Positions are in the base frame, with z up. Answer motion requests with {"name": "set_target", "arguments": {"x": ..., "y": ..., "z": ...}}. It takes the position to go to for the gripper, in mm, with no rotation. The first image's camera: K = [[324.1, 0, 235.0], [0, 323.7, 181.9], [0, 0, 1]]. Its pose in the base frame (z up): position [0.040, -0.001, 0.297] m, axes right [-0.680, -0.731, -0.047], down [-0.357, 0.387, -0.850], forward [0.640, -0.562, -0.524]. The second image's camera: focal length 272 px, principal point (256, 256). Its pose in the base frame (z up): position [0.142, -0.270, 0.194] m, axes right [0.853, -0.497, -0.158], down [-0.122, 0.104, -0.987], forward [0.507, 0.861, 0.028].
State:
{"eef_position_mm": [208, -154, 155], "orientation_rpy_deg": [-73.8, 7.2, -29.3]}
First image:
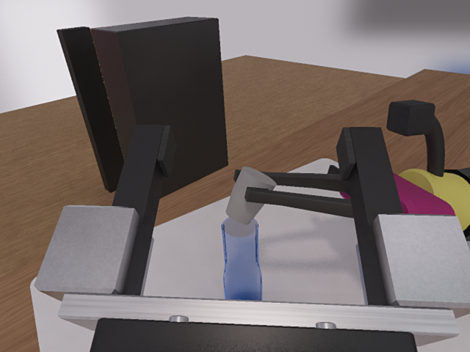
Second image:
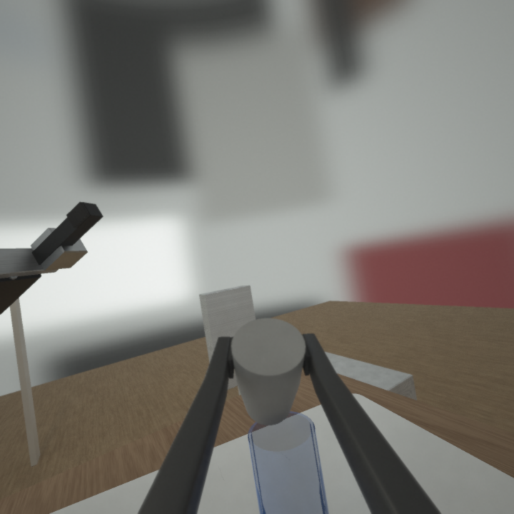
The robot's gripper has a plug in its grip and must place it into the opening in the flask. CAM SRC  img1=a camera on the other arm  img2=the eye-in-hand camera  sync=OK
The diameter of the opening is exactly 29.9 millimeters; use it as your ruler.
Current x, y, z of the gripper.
[208, -154, 155]
